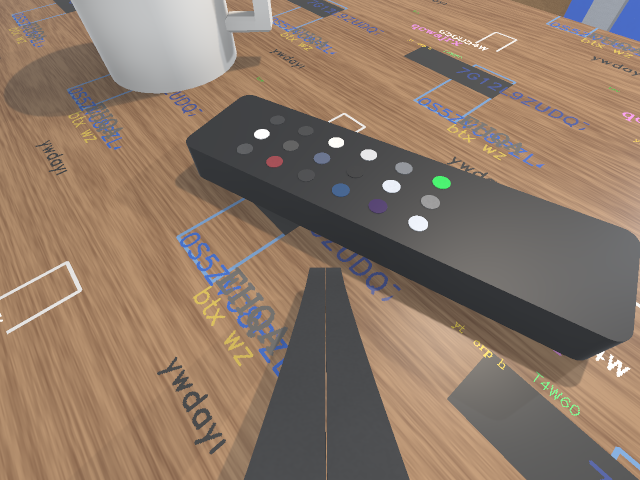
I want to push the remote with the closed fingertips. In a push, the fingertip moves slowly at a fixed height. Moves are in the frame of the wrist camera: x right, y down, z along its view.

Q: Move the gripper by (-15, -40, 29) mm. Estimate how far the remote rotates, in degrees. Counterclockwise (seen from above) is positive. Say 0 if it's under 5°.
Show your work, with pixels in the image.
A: The push goes from (325, 275) to (291, 179).
In the image, it goes mostly up.
The center of mass is at (379, 198). Projected to the push's height, it's at (378, 202).
The push's line passes left of the center of mass.
Pushing up, left of the center of mass, turns it clockwise.
Answer: -12

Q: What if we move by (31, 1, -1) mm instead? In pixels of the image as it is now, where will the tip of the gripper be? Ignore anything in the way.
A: (411, 278)

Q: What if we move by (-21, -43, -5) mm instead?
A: (265, 155)
